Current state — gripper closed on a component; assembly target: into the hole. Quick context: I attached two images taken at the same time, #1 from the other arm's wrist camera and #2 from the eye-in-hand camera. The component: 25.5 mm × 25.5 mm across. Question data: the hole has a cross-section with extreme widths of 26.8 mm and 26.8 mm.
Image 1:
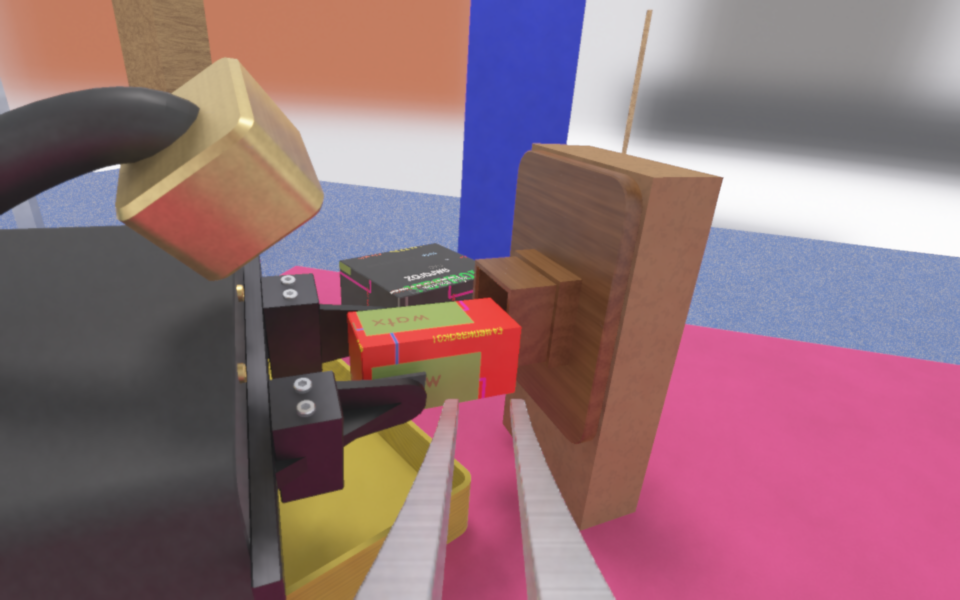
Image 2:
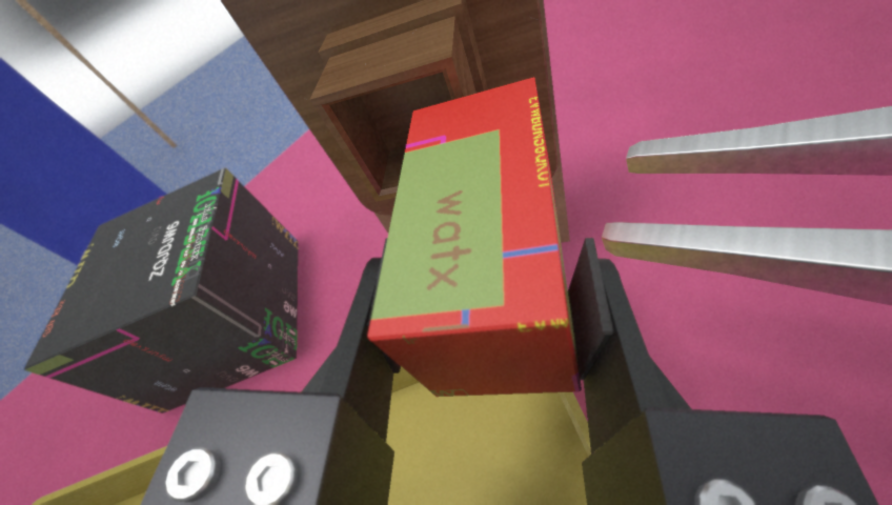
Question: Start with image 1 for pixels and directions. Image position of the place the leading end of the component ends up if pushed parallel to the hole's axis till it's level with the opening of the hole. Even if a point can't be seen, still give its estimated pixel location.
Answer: (508, 342)
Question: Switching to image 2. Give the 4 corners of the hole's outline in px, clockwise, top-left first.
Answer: (328, 107), (442, 74), (475, 172), (380, 192)
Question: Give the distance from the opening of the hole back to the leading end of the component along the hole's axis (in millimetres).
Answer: 2
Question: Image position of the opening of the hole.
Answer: (406, 142)
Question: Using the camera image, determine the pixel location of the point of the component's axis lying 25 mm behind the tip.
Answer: (486, 226)
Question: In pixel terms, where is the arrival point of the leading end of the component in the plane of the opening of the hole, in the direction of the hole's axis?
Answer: (486, 137)
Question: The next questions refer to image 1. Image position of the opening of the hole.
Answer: (488, 312)
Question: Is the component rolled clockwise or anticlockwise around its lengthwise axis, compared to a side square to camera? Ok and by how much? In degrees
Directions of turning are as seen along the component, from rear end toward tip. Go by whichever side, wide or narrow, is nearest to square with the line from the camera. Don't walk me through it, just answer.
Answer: 30 degrees clockwise
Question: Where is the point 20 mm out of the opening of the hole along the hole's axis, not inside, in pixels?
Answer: (440, 318)
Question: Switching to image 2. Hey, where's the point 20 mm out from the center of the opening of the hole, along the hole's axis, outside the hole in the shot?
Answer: (395, 202)
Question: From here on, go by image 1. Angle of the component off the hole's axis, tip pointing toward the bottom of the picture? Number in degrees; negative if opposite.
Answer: 0
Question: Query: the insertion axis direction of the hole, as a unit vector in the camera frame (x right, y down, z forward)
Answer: [0.91, -0.11, 0.40]
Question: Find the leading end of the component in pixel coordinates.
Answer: (502, 343)
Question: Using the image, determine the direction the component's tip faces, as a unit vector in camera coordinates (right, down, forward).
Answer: [0.92, -0.10, 0.38]
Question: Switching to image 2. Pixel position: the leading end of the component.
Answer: (486, 143)
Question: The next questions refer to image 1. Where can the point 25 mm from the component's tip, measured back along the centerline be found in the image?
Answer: (436, 353)
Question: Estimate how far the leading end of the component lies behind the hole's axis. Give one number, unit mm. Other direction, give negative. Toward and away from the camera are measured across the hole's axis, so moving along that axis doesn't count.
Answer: -14
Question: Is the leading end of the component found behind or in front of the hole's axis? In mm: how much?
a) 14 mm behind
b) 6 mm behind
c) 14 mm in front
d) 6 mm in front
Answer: c
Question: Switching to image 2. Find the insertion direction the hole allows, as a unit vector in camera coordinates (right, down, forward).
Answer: [0.05, -0.80, 0.60]
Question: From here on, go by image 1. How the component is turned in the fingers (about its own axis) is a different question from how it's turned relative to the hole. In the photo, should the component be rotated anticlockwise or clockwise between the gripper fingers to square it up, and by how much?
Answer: It should be rotated 14° clockwise between the fingers.
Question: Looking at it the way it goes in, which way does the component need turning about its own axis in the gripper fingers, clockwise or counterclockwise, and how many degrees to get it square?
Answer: 14° clockwise
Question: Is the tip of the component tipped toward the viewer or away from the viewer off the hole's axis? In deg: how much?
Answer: 1 degree toward
